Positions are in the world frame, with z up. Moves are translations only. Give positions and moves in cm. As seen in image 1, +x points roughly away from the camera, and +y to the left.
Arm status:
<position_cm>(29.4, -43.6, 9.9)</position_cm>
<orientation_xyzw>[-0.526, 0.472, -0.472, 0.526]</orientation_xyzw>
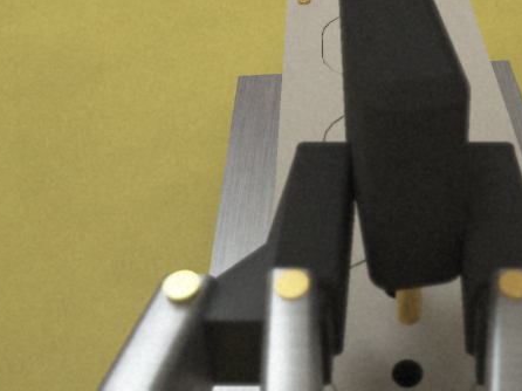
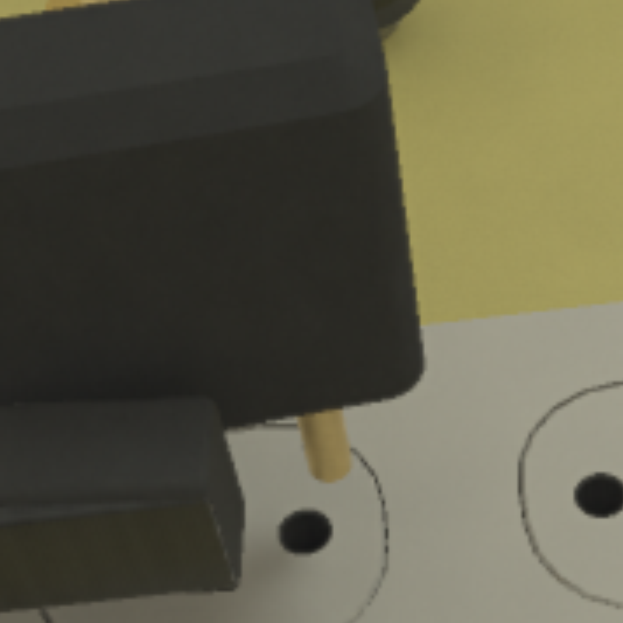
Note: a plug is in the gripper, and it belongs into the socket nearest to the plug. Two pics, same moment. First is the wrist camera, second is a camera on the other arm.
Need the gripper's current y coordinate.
-43.6

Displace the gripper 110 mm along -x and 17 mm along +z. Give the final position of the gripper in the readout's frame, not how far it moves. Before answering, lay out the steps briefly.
Now at (29.4, -43.6, 9.9)
Move by (-11.0, 0.0, 1.7)
x: 29.4 - 11.0 = 18.4
y: -43.6 + 0.0 = -43.6
z: 9.9 + 1.7 = 11.6
Answer: (18.4, -43.6, 11.6)

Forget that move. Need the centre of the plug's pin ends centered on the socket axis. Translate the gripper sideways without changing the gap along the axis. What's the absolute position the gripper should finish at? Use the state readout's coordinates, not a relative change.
(29.0, -43.7, 9.9)
